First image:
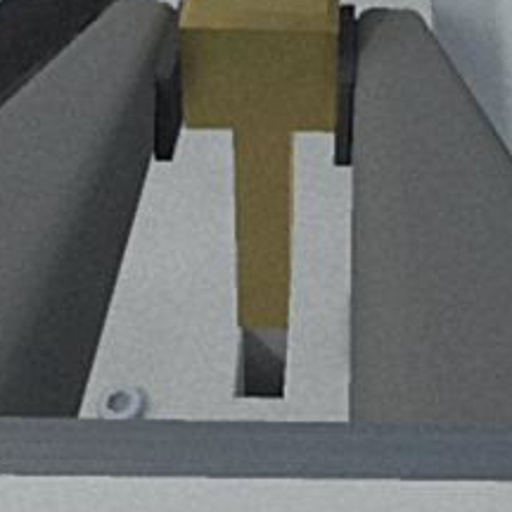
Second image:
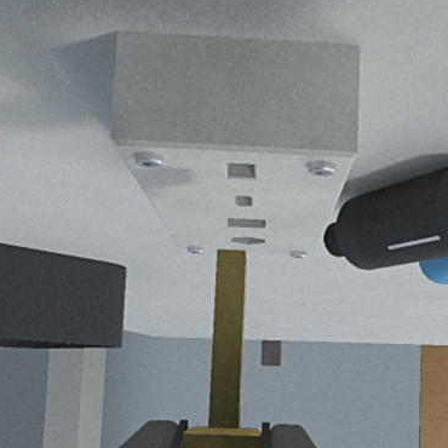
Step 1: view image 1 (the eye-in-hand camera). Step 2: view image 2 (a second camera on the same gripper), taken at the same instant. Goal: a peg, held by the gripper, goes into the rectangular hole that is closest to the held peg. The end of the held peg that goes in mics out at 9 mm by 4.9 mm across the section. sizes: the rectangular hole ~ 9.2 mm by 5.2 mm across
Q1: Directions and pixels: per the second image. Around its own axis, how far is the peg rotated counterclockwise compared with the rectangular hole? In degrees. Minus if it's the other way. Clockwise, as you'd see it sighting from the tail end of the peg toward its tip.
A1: 0
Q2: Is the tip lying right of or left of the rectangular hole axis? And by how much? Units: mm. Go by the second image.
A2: 0.7 mm left
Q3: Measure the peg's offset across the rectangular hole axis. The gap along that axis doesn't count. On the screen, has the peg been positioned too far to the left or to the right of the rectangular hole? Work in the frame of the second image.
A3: It has been positioned too far to the left.
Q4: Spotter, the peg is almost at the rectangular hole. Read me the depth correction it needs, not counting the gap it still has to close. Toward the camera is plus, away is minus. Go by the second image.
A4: -3.3 mm
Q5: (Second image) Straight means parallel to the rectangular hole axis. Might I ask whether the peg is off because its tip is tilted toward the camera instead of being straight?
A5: No
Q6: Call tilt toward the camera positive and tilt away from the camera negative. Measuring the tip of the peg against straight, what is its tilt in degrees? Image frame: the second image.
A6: -2°
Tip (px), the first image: (265, 289)
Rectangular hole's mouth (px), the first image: (263, 357)
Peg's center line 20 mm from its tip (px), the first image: (265, 158)
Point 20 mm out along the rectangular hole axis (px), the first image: (262, 237)
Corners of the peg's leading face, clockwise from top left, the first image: (245, 250), (292, 251), (287, 330), (237, 329)
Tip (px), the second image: (232, 254)
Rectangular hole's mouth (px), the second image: (240, 171)
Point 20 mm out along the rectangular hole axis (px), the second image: (235, 279)
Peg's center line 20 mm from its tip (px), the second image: (227, 367)
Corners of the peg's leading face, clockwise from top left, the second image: (217, 248), (246, 249), (247, 260), (220, 259)
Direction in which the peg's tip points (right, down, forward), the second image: [0.03, -0.99, 0.14]
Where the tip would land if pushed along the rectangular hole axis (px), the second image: (236, 166)
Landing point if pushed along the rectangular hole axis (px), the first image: (265, 385)
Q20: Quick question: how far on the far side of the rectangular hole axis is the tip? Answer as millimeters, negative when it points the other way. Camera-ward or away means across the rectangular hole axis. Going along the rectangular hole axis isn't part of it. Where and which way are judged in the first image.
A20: -3.4
